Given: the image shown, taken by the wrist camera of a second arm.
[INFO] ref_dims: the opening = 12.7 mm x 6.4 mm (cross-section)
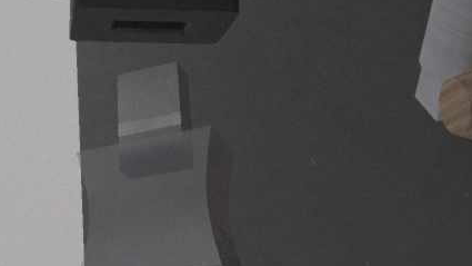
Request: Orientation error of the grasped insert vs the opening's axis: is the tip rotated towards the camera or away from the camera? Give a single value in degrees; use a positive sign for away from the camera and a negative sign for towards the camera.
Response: 14
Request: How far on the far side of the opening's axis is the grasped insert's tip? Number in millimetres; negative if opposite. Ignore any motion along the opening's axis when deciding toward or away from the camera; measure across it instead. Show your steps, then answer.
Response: Tip at (152, 73), opening at (150, 27)
Gap along the axis ≈ 8.8 mm
Pushed straight in, it lands at (151, 24)
Its miss has a component of 2.8 px towards the camera
Scale that way ≈ 1.56 px/mm
Offset = 2.8 / 1.56 = 1.8 mm
Answer: -1.8
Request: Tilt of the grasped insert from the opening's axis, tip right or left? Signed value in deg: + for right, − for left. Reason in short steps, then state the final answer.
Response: Tip at (152, 73)
30 mm back along its center line: (160, 247)
If it were straight, that would be at (154, 254)
The difference has a component of 5.5 px right
At about 6.32 px/mm, that's 5.5 / 6.32 = 0.9 mm
Its back end leans asin(0.9 / 30) = 2° that way, so its tip points left
Answer: -2
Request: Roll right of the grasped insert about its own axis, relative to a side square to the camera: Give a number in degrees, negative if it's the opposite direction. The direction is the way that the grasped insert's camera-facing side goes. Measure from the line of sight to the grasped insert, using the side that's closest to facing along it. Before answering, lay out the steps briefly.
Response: Across its tip, its midline runs from (124, 79) to (180, 67)
Square to the camera, that would run from (121, 74) to (183, 72)
So it's rolled about 22° left
Answer: -22
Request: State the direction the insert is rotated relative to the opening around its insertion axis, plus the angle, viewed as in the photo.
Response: counterclockwise, 30°
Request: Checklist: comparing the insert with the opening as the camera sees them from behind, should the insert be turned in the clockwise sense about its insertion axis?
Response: Yes
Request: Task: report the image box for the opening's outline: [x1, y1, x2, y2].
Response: [112, 21, 188, 32]
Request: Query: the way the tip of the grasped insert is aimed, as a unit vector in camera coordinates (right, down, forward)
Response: [0.00, -0.85, 0.52]
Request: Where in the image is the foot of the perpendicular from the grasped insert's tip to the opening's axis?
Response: (150, 76)
